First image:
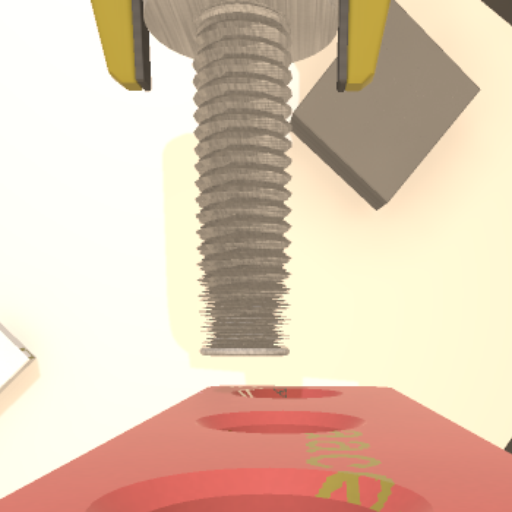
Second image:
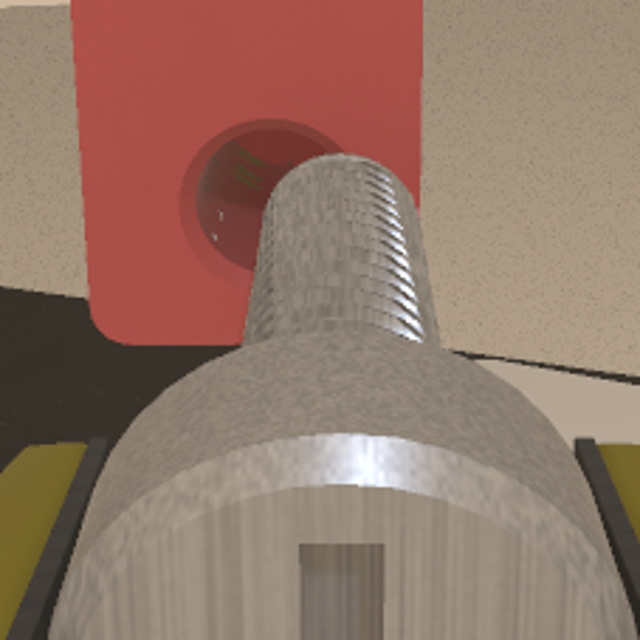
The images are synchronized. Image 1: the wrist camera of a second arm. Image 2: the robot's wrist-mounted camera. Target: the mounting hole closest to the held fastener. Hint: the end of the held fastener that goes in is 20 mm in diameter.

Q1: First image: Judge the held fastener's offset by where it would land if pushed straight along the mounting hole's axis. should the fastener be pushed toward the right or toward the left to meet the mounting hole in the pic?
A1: toward the right
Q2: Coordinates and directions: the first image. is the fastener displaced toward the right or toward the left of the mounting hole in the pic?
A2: toward the left
